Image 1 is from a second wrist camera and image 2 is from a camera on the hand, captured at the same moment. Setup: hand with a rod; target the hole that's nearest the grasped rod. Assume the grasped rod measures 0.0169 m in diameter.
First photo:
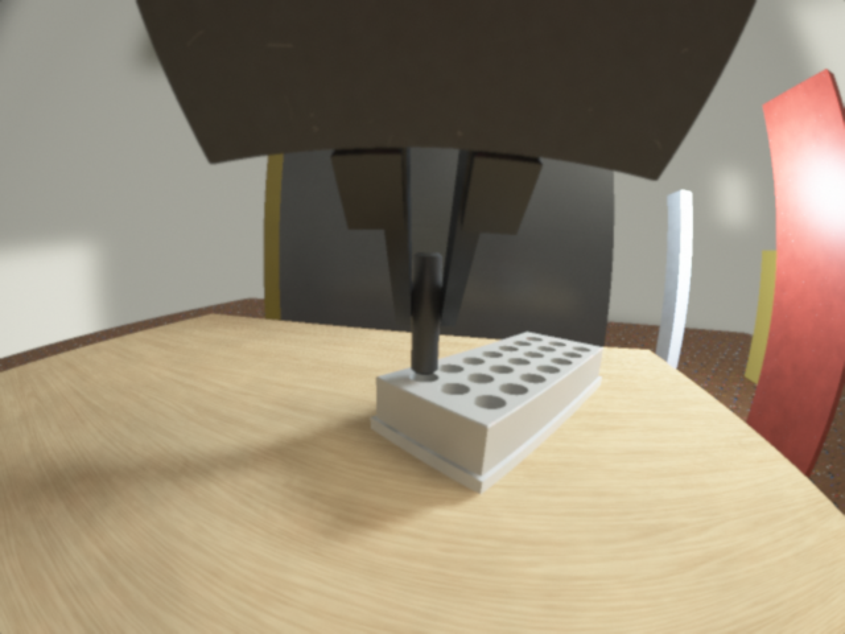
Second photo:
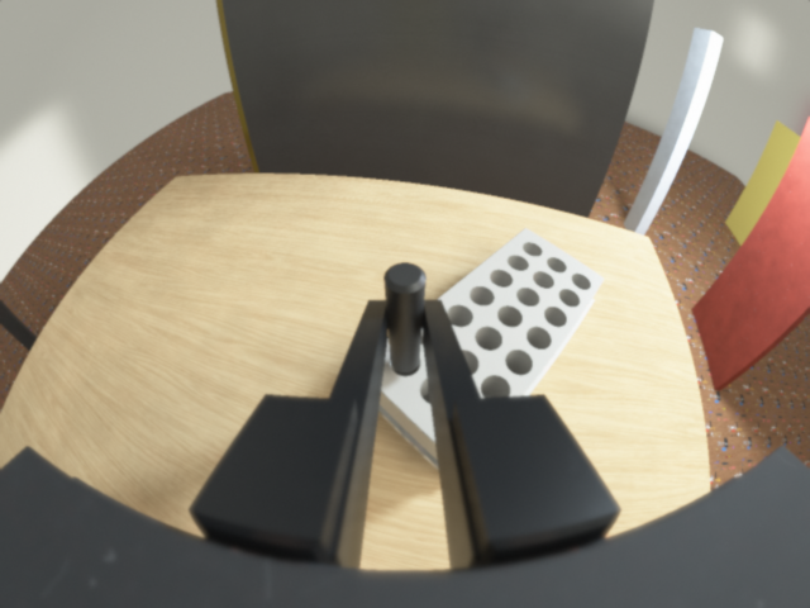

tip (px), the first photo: x=424, y=371
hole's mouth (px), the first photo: x=424, y=377
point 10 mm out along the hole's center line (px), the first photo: x=425, y=361
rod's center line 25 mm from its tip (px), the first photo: x=425, y=331
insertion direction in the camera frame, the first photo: [-0.03, 0.98, 0.18]
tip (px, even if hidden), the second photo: x=405, y=360
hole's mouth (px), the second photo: x=405, y=362
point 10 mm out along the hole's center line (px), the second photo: x=405, y=354
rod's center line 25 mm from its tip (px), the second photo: x=405, y=337
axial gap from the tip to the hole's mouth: 4 mm
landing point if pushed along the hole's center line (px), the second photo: x=405, y=364
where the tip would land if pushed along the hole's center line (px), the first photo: x=424, y=377
